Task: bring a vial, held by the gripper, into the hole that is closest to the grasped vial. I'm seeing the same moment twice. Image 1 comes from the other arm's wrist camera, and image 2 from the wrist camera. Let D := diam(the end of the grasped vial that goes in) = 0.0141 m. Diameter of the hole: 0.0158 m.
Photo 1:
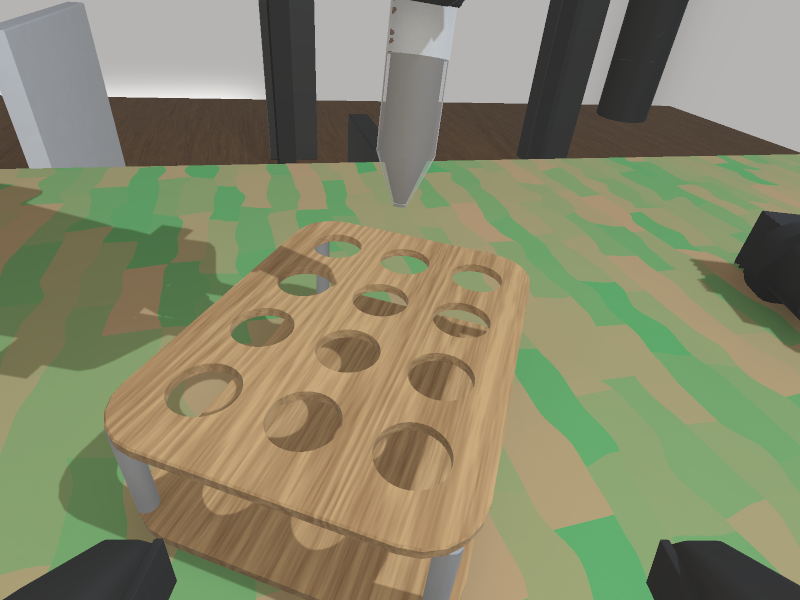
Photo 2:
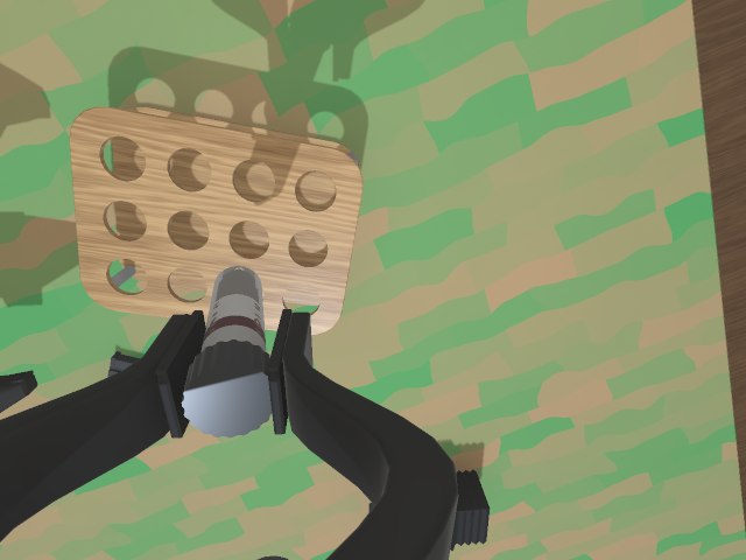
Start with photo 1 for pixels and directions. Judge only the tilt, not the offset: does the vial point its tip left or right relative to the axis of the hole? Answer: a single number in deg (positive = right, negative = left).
-2

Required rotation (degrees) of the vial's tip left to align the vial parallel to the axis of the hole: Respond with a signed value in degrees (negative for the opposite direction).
-2

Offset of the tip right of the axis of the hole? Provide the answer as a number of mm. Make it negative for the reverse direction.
+3.2

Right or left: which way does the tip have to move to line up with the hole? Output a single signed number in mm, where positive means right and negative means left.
-3.2

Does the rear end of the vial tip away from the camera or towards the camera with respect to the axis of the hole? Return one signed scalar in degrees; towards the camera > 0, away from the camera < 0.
-11

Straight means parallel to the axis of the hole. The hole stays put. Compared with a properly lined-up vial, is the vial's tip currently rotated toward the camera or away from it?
The tip is rotated 11° toward the camera.

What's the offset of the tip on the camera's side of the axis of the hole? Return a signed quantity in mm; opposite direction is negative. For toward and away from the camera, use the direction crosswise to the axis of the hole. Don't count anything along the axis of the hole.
-1.7

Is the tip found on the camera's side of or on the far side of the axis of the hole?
Far side

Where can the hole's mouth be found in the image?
x=380, y=299

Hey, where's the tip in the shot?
x=399, y=205

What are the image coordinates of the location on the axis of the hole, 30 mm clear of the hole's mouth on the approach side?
x=386, y=198

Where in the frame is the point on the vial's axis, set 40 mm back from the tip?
x=421, y=23

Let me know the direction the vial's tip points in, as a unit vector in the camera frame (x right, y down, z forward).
[-0.12, 0.91, 0.40]

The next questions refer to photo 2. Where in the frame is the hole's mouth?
x=249, y=240

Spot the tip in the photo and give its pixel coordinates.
x=239, y=272

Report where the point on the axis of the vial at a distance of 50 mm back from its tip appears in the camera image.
x=234, y=351

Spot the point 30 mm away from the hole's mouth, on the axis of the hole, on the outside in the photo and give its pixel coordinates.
x=230, y=266

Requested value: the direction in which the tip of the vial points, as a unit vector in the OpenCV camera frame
[-0.26, -0.38, 0.89]

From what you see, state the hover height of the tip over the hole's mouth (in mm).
27.7 mm

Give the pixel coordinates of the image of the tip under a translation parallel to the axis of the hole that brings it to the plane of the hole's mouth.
x=255, y=247

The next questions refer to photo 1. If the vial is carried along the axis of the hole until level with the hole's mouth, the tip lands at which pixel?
x=392, y=296

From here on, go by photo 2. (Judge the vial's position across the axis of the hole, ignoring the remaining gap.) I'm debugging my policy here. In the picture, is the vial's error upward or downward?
Downward

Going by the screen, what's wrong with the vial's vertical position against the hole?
It's low

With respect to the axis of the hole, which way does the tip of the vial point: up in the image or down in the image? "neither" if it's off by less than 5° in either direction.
neither
